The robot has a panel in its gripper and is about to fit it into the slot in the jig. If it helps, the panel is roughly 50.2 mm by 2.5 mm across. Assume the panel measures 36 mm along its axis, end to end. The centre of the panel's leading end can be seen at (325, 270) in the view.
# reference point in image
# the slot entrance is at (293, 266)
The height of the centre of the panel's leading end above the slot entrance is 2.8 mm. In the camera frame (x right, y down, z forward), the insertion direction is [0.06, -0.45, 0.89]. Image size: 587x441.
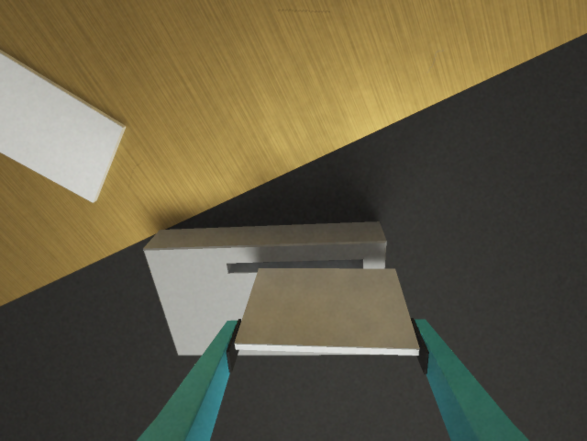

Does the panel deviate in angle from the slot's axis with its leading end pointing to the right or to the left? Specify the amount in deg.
Right, 2°

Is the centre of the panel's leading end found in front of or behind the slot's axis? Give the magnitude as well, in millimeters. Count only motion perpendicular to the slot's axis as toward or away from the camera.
In front, 0.5 mm

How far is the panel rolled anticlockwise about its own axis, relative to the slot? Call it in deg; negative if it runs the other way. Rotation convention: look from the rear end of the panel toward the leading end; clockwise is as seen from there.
0

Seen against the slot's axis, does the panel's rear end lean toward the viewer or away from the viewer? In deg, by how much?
0°
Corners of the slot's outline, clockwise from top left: (226, 263), (363, 259), (363, 269), (228, 273)
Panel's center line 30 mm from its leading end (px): (324, 332)
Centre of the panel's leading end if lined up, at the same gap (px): (293, 271)
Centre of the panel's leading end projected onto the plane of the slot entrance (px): (325, 266)
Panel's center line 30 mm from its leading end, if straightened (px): (328, 332)
